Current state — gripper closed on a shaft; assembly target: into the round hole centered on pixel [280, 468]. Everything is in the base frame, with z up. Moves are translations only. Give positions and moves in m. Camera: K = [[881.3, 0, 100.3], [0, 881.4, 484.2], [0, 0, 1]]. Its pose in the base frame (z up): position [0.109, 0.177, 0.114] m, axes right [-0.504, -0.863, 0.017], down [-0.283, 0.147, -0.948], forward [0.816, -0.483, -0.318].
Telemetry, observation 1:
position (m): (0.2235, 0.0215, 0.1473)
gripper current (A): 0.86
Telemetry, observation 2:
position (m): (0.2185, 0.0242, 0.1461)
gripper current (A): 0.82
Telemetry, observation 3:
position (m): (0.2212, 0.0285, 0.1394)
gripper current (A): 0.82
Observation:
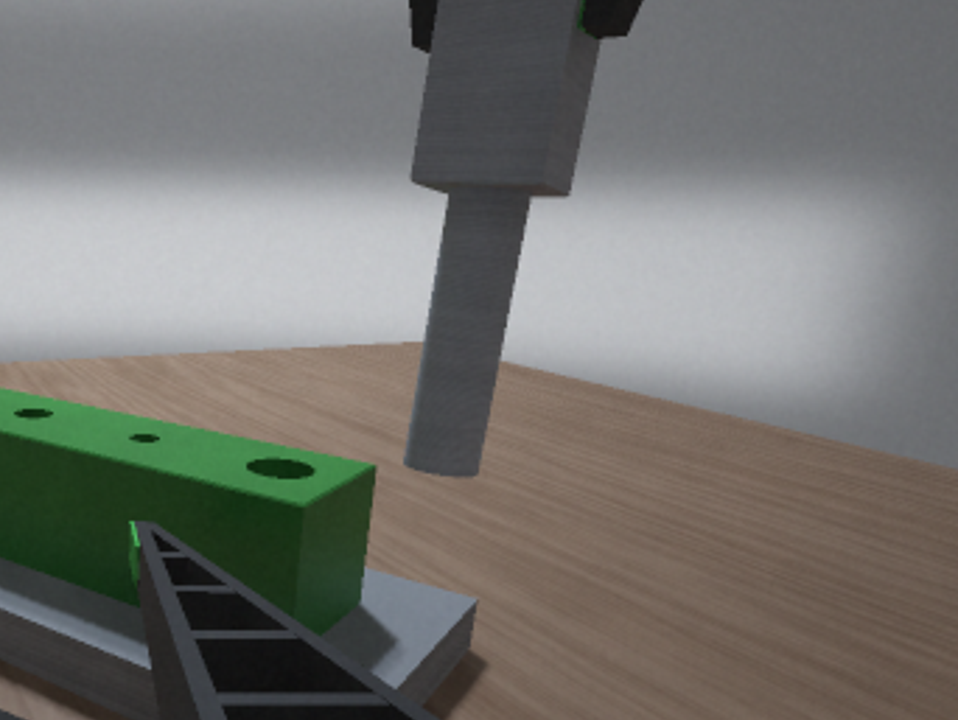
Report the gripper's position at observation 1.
(0.2235, 0.0215, 0.1473)

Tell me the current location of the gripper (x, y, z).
(0.2212, 0.0285, 0.1394)
